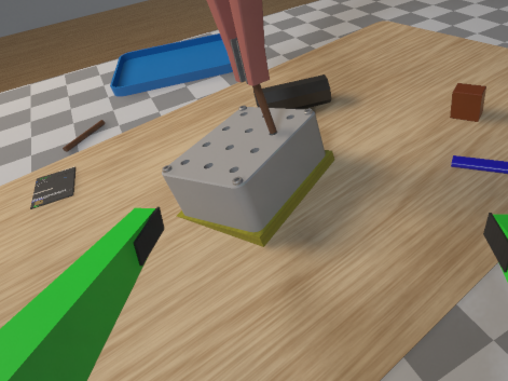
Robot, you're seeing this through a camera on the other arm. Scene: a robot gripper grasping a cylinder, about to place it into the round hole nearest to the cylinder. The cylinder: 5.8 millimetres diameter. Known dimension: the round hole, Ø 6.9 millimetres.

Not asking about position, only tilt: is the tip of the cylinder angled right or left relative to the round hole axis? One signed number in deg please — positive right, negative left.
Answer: +2
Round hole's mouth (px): (273, 132)
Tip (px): (273, 131)
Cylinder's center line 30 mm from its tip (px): (259, 94)
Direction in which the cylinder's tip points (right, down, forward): [0.25, 0.80, 0.55]
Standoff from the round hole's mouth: 1 mm
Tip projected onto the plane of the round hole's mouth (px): (273, 133)
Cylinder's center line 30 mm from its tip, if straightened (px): (261, 94)
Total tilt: 4 degrees
